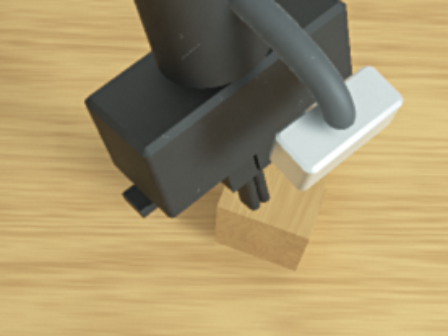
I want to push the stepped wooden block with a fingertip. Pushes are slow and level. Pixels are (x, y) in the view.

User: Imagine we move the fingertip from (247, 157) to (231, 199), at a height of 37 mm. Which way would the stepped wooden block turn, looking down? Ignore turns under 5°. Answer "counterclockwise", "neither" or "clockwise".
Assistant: counterclockwise
